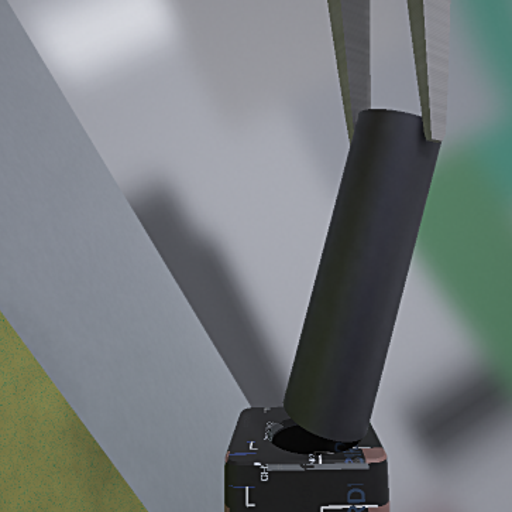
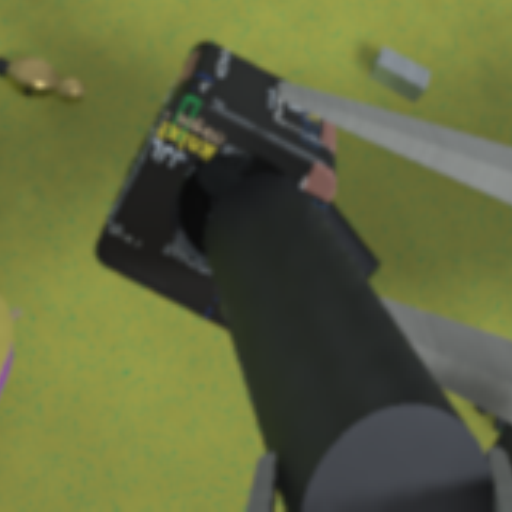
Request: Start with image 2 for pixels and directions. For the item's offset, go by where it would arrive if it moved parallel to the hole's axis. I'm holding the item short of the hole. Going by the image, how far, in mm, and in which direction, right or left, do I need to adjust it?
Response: 7.3 mm, left
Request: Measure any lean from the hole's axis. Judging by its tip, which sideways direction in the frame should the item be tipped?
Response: Right
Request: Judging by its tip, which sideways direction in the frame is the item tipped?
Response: Left
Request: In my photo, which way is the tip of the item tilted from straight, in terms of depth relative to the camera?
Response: Away from the camera
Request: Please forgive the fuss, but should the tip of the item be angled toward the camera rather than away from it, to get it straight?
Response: Yes
